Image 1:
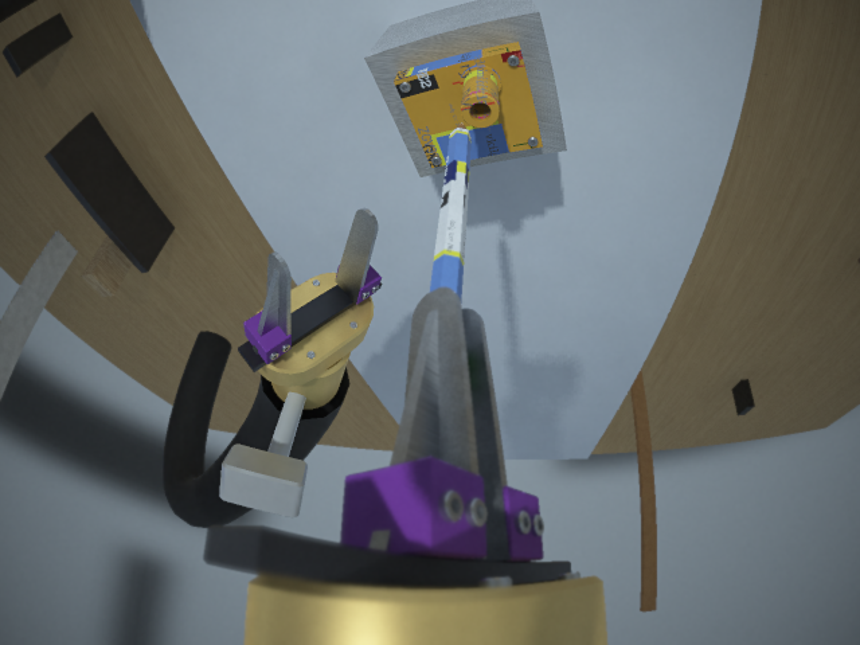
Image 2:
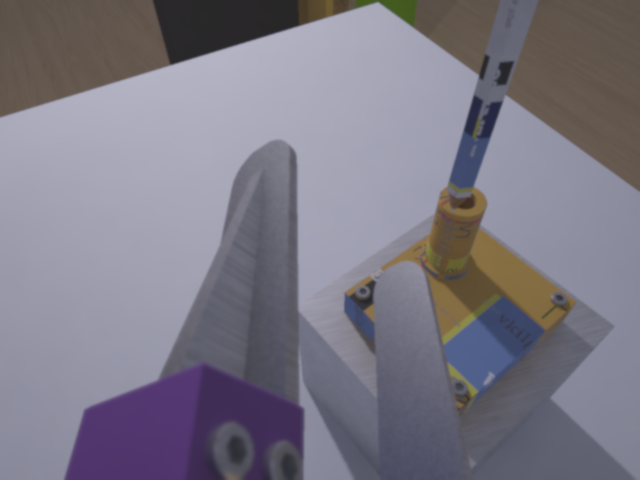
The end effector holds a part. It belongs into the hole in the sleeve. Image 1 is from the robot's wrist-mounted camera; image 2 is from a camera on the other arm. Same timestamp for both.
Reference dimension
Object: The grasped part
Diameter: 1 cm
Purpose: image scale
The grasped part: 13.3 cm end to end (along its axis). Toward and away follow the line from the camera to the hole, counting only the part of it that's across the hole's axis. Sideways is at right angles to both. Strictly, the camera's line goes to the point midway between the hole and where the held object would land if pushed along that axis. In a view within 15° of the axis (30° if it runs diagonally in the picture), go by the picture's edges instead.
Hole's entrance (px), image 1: [480, 112]
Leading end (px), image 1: [461, 123]
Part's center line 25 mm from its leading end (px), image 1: [459, 150]
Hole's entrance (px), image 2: [463, 199]
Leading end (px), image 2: [452, 211]
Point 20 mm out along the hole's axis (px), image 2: [474, 161]
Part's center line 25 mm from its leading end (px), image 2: [467, 162]
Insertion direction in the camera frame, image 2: [0.01, 0.63, 0.78]
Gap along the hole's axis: 2.5 mm
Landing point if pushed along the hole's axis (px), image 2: [451, 215]
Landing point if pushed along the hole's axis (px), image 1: [462, 121]

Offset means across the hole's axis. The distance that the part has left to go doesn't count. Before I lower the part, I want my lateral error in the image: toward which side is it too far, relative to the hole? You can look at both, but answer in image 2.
The left.

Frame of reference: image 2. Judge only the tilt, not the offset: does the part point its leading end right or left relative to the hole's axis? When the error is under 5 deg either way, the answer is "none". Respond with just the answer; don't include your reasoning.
none

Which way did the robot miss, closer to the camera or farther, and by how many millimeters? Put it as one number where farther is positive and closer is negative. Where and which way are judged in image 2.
-10.0 mm

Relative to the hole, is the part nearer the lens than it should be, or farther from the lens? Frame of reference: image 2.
Nearer

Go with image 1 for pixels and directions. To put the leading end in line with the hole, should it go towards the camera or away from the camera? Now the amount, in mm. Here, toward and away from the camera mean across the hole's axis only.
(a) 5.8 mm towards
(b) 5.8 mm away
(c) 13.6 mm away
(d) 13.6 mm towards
a

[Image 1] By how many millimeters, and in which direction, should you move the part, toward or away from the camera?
5.8 mm toward the camera
